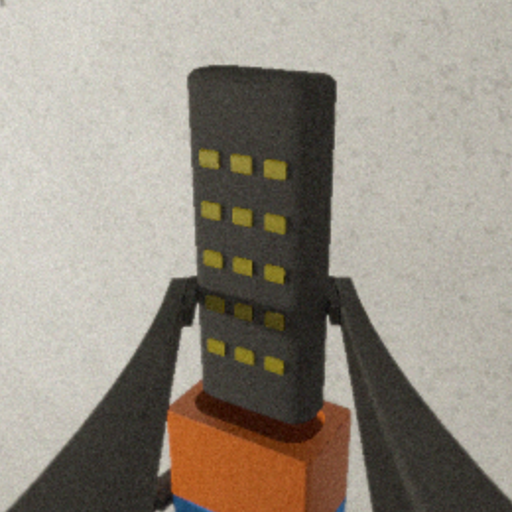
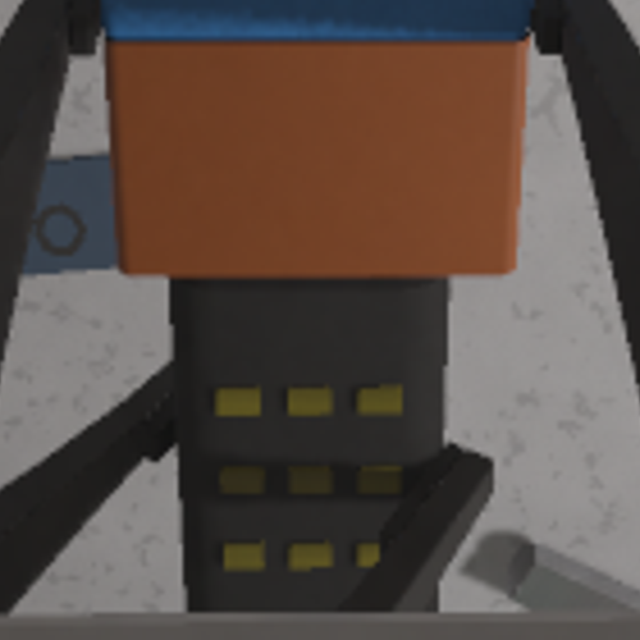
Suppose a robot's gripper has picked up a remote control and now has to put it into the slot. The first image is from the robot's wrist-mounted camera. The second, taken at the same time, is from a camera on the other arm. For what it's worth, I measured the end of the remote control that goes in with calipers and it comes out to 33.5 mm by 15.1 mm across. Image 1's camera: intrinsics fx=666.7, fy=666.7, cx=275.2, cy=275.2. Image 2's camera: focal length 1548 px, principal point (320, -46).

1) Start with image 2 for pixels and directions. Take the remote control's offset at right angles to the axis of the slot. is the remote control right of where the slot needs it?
no
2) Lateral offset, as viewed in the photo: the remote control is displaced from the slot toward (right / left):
Left
